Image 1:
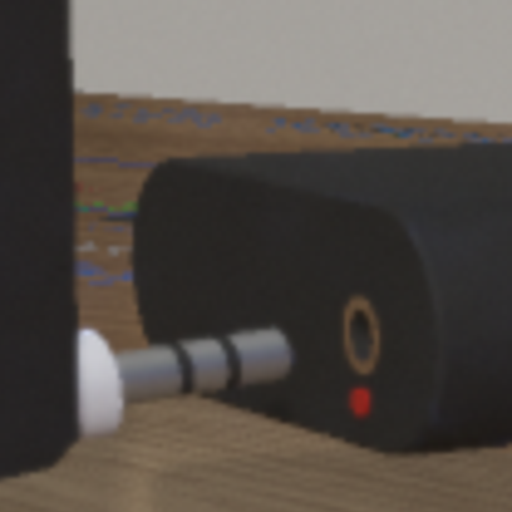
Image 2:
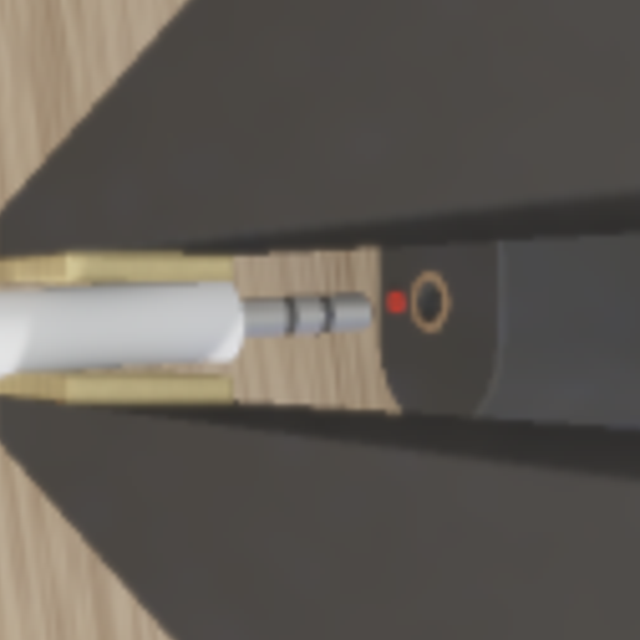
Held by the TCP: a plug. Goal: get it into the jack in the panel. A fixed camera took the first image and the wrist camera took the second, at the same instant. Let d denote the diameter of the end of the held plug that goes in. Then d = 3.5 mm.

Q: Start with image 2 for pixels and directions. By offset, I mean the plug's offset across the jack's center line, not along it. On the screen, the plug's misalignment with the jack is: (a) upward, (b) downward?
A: (b) downward
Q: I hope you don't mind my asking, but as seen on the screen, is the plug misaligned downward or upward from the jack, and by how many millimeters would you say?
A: Downward, 0.9 mm
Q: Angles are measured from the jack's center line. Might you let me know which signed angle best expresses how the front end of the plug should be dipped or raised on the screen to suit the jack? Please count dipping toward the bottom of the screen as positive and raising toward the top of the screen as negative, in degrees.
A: +3°
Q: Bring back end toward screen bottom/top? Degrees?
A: Toward screen top, 3°
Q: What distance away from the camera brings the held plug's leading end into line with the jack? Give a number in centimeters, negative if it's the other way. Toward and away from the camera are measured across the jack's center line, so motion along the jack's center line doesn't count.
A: -0.06
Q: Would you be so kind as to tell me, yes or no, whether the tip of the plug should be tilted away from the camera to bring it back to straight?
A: Yes
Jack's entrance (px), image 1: (361,335)
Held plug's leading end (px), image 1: (283,352)
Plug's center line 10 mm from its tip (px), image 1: (151,374)
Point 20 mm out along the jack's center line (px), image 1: (88,356)
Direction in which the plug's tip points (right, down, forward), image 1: [0.76, -0.22, 0.61]
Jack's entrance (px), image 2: (429,301)
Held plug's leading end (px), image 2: (366,311)
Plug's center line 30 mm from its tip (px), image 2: (53,329)
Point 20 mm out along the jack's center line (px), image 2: (236,299)
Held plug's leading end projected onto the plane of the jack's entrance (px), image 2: (425,311)
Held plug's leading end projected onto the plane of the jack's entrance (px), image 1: (367,346)
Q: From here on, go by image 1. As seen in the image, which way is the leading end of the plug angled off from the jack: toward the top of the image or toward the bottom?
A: top
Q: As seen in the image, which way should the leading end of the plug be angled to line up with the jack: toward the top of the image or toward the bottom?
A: bottom
